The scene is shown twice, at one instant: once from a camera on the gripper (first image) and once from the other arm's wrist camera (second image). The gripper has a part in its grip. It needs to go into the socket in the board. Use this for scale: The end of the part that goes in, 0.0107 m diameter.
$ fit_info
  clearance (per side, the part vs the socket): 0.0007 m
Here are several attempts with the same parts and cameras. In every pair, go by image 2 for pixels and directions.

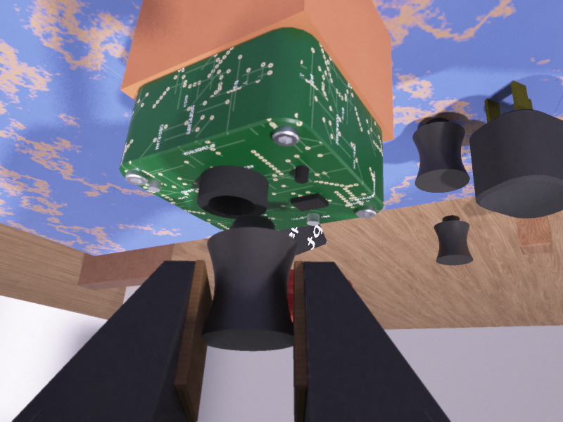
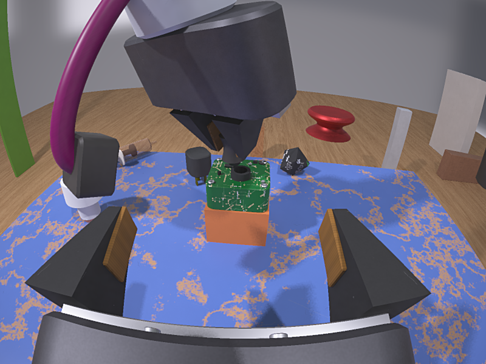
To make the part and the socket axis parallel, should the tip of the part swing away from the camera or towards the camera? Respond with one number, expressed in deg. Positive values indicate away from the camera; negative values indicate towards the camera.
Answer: -2

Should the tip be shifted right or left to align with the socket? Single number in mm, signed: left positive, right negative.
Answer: -5.5

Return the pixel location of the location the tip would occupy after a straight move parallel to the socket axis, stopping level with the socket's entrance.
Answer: (234, 168)

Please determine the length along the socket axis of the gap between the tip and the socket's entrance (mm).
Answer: 5.3

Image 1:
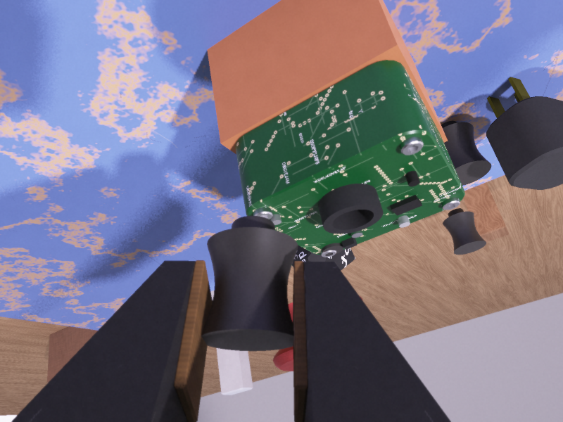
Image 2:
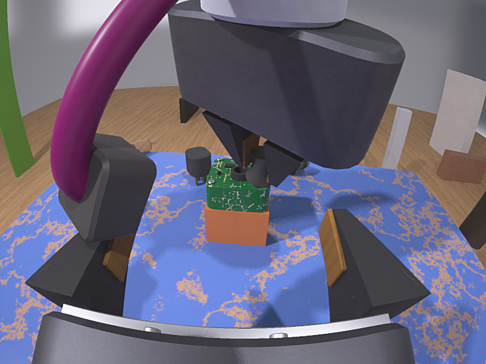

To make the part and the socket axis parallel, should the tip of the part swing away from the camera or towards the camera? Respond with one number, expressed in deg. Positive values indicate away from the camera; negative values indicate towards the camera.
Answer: -6

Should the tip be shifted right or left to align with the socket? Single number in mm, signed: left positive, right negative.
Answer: 14.8

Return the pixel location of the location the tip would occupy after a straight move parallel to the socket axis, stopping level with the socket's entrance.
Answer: (257, 189)

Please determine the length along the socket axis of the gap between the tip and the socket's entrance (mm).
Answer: 4.8

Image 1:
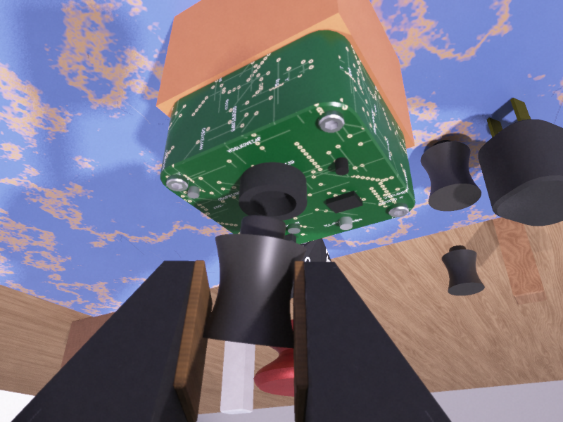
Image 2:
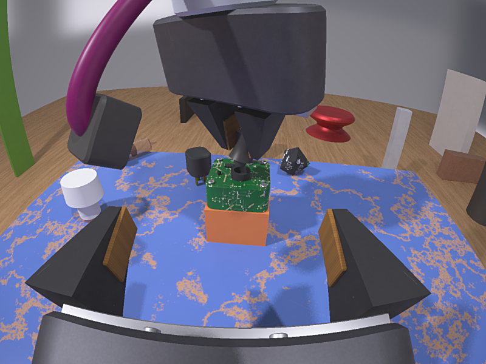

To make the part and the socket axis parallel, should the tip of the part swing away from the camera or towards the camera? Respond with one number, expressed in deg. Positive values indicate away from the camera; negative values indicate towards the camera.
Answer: 10

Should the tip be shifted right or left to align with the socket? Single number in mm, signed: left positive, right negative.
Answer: -1.6

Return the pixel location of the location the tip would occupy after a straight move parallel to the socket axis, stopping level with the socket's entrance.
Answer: (238, 172)

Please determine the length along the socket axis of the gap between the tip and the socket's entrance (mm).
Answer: 8.2
